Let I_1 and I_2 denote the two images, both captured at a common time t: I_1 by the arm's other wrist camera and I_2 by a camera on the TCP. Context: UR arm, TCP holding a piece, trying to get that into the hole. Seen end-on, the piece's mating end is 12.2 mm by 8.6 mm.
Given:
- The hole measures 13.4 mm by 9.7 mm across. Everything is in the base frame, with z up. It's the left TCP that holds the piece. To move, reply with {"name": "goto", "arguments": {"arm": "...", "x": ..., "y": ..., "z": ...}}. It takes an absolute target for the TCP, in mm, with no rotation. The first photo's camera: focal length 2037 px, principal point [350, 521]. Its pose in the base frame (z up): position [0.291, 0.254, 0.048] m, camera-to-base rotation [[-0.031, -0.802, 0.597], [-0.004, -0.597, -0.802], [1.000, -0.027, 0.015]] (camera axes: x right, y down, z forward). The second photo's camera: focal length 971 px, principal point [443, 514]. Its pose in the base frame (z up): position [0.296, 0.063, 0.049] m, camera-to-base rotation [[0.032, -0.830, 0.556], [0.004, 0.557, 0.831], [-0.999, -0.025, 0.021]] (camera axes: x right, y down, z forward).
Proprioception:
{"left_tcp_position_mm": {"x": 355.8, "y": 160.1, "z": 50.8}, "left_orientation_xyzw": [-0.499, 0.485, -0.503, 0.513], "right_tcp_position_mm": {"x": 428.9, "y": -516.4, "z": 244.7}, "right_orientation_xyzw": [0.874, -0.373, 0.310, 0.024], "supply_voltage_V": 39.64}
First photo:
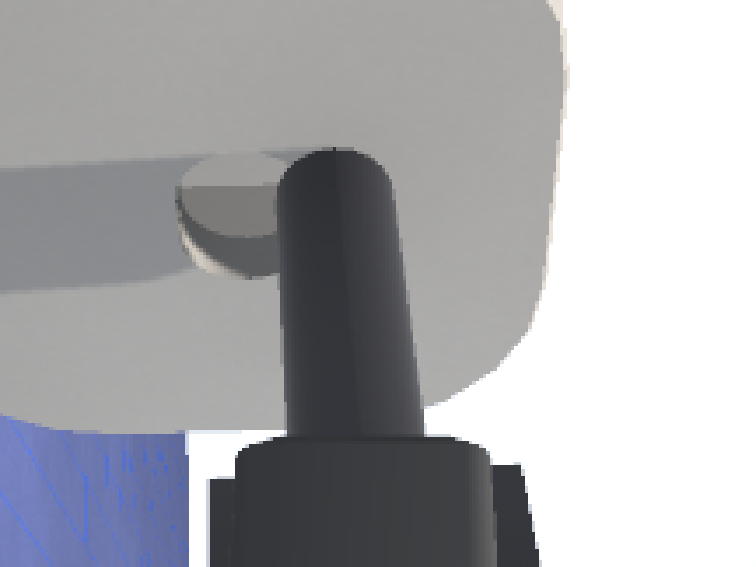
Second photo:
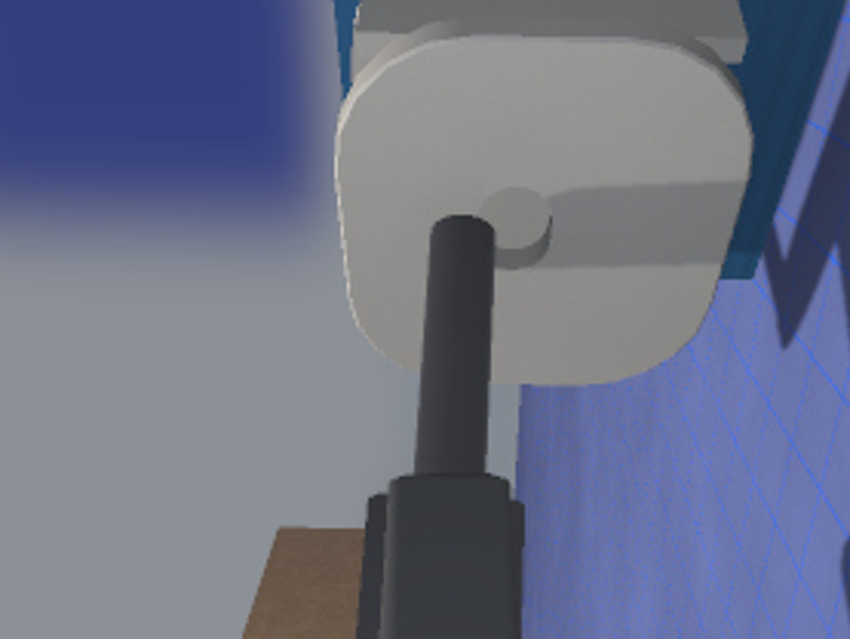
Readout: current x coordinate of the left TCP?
355.8
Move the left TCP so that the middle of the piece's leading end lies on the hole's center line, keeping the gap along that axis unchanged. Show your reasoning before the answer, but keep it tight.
Now at {"x": 355.8, "y": 160.1, "z": 50.8}
Move by {"x": 0.0, "y": -1.1, "z": -6.6}
x: 355.8 + 0.0 = 355.8
y: 160.1 - 1.1 = 159.0
z: 50.8 - 6.6 = 44.2
So: {"name": "goto", "arguments": {"arm": "left", "x": 355.8, "y": 159.0, "z": 44.2}}
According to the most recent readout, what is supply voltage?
39.64 V
